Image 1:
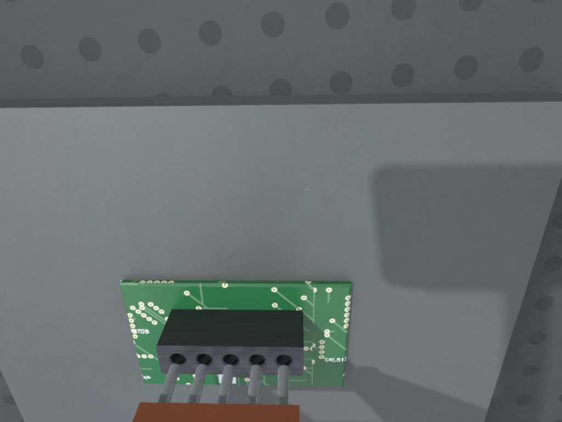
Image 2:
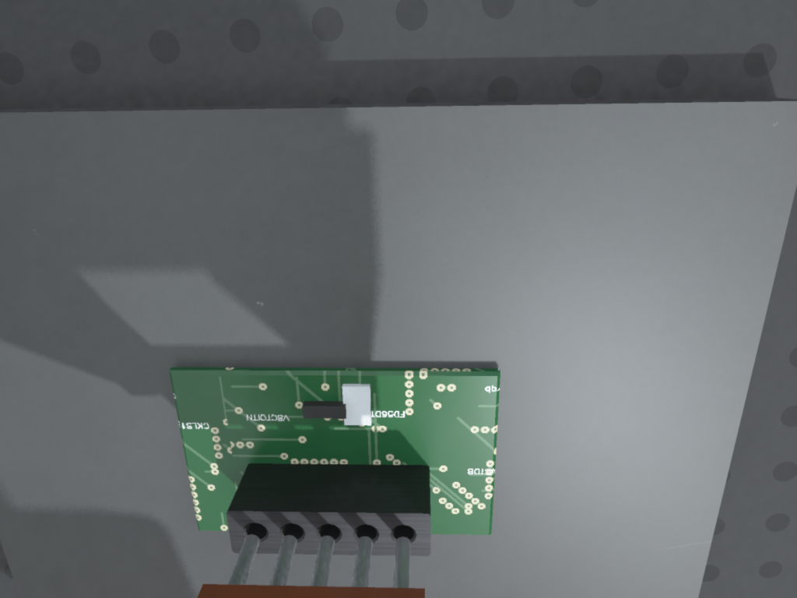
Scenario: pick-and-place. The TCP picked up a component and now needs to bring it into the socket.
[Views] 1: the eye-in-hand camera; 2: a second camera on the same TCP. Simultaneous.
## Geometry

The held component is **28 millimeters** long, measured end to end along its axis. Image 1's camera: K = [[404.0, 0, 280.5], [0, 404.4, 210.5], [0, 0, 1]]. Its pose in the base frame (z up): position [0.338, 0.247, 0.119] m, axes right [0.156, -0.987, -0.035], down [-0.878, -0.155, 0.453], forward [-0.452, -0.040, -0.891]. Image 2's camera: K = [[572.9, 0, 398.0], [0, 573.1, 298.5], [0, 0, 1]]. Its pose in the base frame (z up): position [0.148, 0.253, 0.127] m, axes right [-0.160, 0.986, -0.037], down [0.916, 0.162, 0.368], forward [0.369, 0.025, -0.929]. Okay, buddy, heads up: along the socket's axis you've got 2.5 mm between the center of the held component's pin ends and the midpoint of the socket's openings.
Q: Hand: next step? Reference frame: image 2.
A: It's lined up and straight, so push it straight in.
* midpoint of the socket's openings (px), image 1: [230, 360]
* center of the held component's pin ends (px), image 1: [229, 368]
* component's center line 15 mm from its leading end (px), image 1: [220, 414]
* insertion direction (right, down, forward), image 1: [0.04, -0.45, 0.89]
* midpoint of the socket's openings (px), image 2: [329, 533]
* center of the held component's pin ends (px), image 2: [327, 541]
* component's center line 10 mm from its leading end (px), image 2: [319, 580]
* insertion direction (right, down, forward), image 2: [0.04, -0.37, 0.93]
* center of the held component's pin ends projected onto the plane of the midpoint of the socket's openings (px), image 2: [329, 532]
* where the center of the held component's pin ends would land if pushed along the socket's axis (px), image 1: [230, 361]
